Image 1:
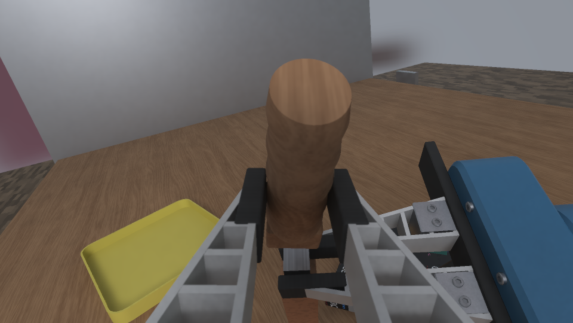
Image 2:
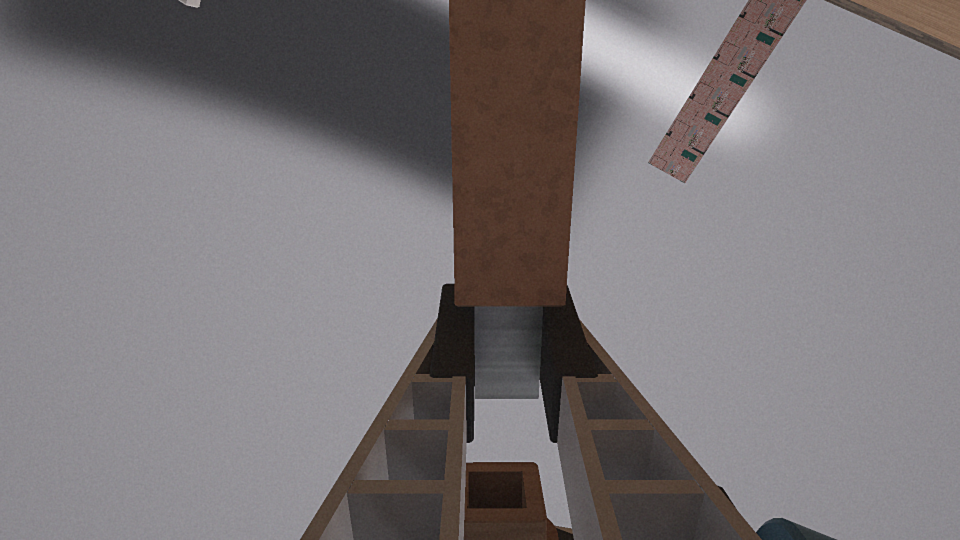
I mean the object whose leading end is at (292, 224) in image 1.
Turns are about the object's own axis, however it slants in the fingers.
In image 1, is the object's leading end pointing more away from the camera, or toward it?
away
